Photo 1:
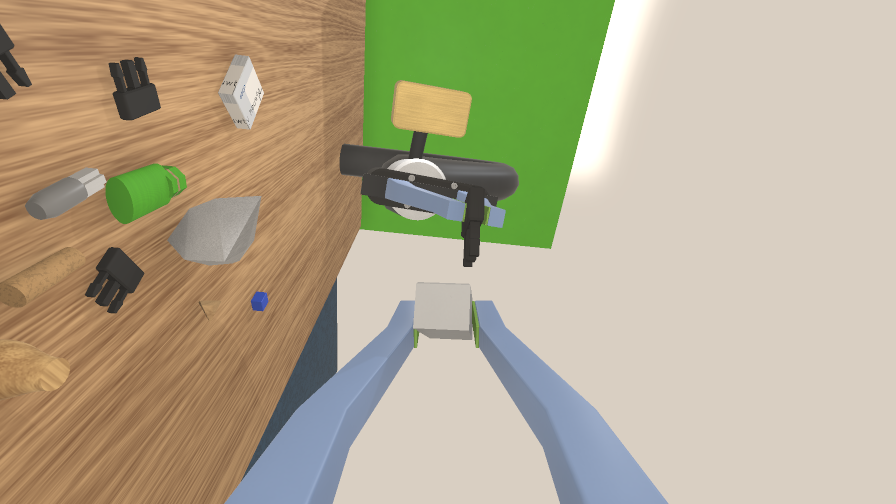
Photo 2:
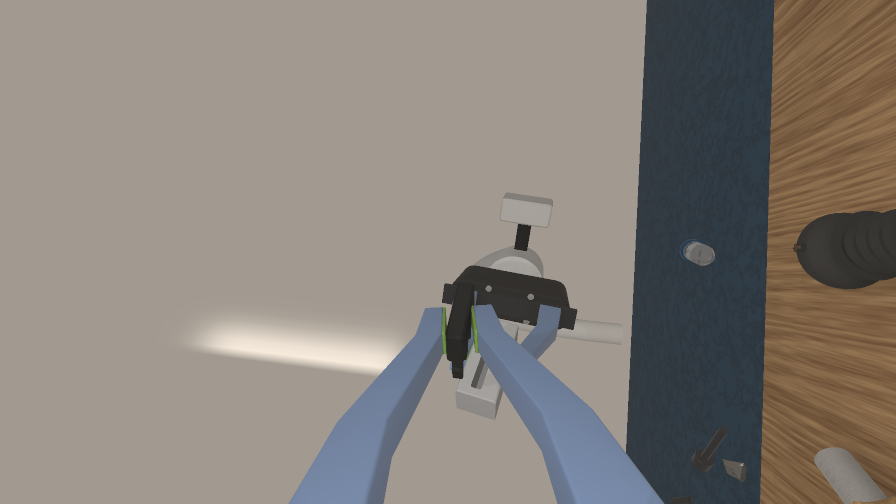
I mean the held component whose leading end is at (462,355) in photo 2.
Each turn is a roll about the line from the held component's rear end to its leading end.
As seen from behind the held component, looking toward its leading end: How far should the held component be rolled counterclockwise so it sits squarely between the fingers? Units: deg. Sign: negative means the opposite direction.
12
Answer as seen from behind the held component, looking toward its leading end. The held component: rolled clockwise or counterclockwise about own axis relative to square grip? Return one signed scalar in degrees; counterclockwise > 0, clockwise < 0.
-12
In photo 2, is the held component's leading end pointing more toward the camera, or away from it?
away
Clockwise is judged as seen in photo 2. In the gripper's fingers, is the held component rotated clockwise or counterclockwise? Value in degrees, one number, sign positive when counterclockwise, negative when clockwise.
-12
